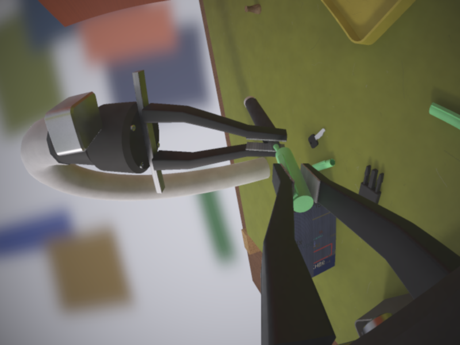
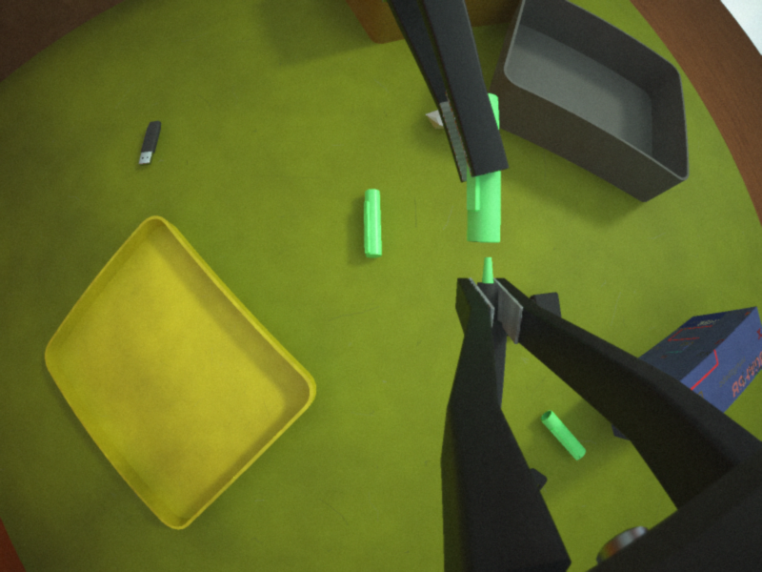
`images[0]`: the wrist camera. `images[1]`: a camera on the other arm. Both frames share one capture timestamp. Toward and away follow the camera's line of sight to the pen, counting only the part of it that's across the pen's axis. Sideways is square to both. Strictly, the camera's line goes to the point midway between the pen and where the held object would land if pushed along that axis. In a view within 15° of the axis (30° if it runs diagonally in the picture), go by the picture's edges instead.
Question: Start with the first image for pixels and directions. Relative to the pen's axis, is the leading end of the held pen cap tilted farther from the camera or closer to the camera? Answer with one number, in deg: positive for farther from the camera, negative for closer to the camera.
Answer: 3
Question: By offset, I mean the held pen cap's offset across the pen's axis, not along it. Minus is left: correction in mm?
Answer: -2.1 mm
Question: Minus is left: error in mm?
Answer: 2.1 mm
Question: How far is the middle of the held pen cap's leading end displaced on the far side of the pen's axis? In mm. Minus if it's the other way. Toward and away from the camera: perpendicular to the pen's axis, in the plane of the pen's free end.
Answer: -0.1
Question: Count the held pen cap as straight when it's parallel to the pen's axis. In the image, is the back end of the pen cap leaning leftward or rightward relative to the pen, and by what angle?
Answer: Leftward, 4°
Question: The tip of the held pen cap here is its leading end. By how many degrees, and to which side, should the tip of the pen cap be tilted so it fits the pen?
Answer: 4° to the left
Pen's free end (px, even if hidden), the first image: (279, 152)
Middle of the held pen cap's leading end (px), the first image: (283, 154)
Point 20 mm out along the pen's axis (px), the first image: (287, 167)
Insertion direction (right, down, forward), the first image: [-0.09, -0.56, 0.82]
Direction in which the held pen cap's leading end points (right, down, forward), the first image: [0.00, -0.56, 0.83]
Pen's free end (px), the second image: (487, 257)
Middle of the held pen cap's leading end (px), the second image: (483, 241)
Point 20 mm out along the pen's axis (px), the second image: (487, 199)
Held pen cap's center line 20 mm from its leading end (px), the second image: (483, 184)
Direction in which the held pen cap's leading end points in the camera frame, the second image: [0.00, 0.99, 0.17]
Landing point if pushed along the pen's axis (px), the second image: (483, 257)
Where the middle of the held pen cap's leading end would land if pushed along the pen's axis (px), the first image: (281, 150)
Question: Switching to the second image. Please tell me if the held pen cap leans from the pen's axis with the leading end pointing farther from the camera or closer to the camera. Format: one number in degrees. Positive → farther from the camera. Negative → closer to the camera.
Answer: 5
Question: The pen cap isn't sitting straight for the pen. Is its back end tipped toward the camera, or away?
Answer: Toward
